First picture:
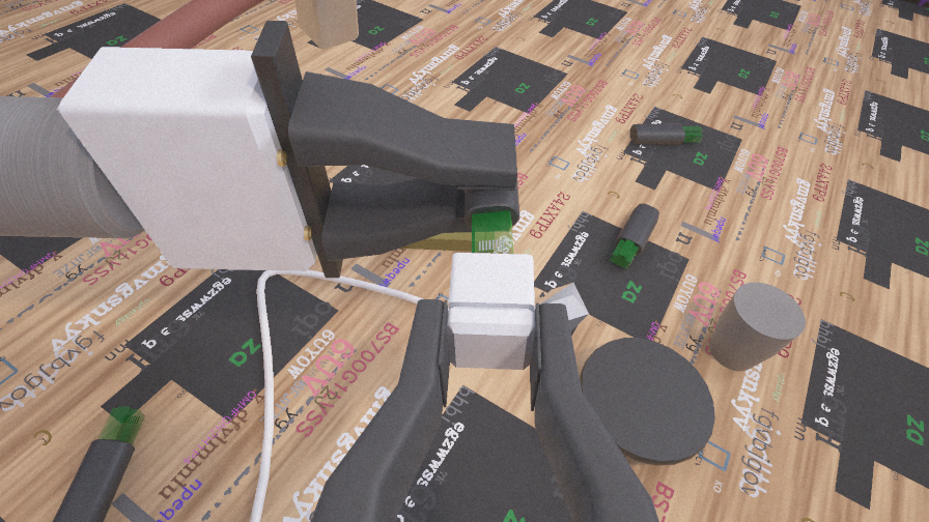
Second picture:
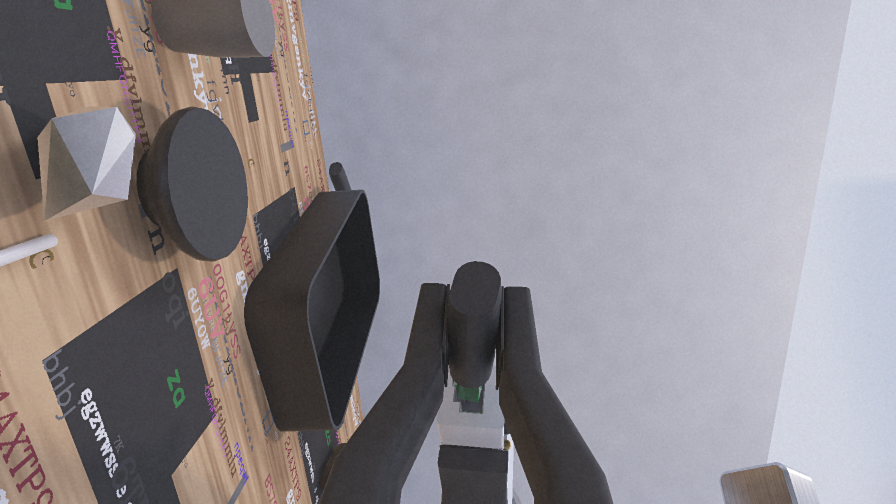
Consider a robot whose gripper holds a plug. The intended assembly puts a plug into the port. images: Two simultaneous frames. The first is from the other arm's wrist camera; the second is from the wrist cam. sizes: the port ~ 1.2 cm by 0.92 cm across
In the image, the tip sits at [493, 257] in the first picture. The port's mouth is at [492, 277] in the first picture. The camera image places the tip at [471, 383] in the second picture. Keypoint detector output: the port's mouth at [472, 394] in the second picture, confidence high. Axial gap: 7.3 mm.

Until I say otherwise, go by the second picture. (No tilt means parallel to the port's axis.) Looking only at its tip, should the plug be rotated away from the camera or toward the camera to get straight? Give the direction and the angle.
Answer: Toward the camera, 3°
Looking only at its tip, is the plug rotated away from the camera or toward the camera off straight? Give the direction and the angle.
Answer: Away from the camera, 3°
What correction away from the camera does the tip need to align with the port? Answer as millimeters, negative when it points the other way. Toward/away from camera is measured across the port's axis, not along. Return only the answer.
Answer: 0
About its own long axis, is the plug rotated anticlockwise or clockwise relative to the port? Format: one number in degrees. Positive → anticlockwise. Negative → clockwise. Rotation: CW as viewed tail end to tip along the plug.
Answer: -8
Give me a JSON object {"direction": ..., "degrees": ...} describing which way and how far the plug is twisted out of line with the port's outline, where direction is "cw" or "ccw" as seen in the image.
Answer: {"direction": "cw", "degrees": 8}
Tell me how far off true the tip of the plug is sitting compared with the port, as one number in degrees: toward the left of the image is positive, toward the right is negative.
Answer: 3°
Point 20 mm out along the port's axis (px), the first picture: [493, 225]
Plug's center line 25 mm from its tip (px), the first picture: [491, 195]
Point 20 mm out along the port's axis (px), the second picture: [470, 363]
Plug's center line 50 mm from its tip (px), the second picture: [475, 293]
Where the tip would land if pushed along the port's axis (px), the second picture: [472, 393]
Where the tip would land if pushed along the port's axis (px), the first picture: [492, 277]
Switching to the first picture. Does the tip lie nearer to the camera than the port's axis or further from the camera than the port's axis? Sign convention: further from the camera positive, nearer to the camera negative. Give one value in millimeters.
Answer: 0
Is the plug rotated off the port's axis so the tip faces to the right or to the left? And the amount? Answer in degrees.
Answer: Right, 2°
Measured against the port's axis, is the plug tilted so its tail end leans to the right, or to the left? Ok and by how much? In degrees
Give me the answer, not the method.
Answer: Left, 2°
